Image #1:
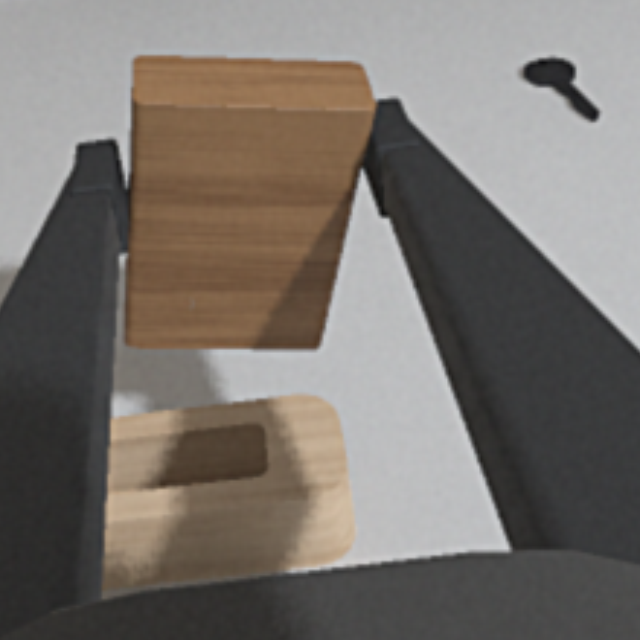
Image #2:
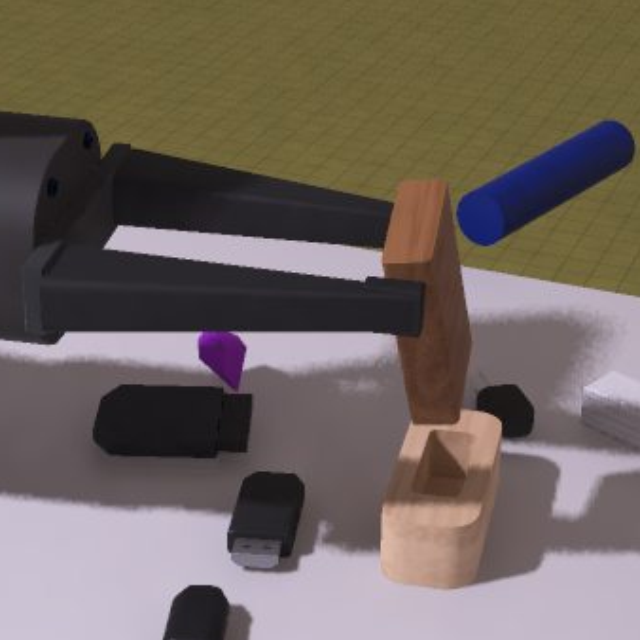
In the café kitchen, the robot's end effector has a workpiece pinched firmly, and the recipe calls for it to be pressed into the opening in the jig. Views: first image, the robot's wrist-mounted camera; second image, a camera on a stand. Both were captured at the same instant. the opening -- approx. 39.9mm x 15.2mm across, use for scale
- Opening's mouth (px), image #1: (175, 458)
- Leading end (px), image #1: (221, 322)
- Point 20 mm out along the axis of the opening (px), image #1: (158, 392)
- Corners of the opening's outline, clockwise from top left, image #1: (89, 443), (264, 421), (269, 475), (83, 498)
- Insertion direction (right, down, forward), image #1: [0.17, 0.85, 0.50]
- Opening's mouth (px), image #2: (444, 462)
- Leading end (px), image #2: (442, 381)
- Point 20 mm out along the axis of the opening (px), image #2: (447, 405)
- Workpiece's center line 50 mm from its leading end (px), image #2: (419, 243)
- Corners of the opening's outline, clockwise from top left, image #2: (430, 428), (478, 434), (459, 498), (409, 492)
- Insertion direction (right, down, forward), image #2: [-0.03, 0.88, 0.47]
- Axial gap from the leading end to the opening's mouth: 3.63 cm
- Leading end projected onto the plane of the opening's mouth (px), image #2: (437, 488)
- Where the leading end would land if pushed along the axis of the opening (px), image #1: (247, 449)

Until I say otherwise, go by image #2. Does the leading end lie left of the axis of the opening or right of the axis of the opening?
Left

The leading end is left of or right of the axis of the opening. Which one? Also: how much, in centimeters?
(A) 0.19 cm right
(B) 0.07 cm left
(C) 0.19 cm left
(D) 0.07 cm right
C

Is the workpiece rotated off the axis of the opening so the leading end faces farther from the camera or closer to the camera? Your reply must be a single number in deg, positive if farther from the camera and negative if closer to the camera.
12

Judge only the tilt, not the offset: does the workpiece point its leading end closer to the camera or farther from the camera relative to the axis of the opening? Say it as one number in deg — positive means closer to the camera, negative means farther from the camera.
-12

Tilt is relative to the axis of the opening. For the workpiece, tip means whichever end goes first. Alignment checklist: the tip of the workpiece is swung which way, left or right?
right

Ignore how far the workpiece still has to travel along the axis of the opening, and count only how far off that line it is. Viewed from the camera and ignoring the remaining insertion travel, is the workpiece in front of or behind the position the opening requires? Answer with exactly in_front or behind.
in_front

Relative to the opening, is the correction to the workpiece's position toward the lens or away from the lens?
Away from the lens

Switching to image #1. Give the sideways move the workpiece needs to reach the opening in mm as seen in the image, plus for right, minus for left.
-15.5 mm

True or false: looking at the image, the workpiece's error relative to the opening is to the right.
True
